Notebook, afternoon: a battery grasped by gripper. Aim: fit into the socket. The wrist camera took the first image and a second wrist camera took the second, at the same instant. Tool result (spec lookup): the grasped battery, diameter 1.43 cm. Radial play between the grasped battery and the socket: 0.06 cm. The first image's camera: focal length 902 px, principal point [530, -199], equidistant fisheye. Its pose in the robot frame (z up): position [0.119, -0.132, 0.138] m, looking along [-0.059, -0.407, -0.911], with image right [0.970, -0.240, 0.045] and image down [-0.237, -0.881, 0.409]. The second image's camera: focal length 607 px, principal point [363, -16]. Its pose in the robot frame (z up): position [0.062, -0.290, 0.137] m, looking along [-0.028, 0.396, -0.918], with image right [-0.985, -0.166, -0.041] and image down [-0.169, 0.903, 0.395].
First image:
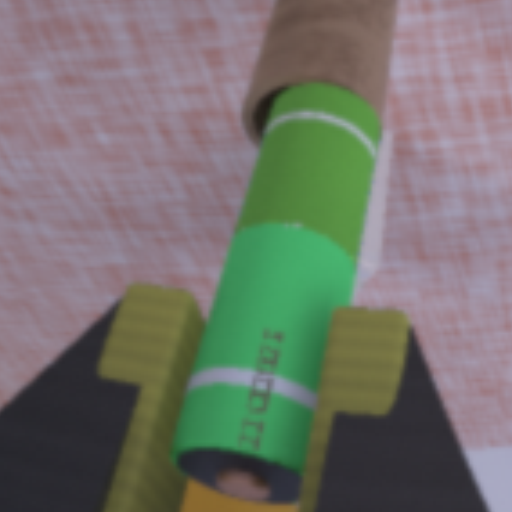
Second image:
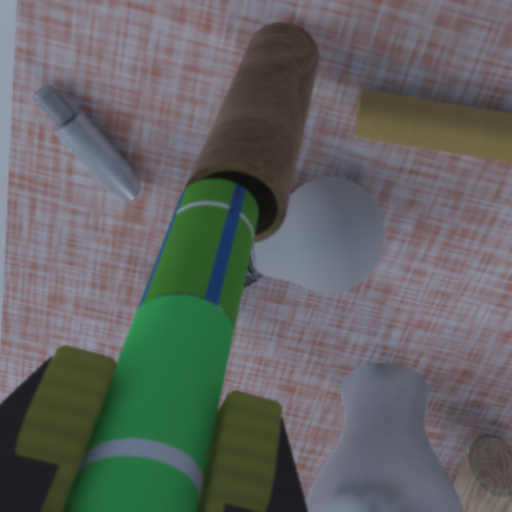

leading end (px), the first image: [326, 122]
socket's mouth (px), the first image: [310, 127]
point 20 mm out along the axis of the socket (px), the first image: [287, 246]
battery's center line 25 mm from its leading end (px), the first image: [289, 276]
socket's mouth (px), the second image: [234, 205]
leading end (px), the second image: [218, 208]
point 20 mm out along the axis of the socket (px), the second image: [202, 303]
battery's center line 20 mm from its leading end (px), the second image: [189, 309]
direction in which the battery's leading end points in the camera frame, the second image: [0.00, -0.41, 0.91]
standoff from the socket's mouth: 0.4 mm
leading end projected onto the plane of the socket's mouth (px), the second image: [219, 206]
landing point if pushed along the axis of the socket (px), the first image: [327, 119]

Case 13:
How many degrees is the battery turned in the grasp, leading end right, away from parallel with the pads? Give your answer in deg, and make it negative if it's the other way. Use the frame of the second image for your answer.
0

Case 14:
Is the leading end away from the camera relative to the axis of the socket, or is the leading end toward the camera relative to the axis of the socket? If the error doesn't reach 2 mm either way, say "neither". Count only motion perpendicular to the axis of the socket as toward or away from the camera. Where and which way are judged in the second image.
neither

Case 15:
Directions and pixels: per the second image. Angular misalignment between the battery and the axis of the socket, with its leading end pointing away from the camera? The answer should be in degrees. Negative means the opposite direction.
0

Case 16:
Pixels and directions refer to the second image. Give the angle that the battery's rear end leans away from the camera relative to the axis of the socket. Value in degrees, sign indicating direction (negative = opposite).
0

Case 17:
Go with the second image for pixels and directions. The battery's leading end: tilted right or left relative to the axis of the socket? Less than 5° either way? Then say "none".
none

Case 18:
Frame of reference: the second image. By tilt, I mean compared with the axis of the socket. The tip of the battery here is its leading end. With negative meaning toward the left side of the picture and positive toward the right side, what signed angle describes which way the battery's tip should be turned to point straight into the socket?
+3°
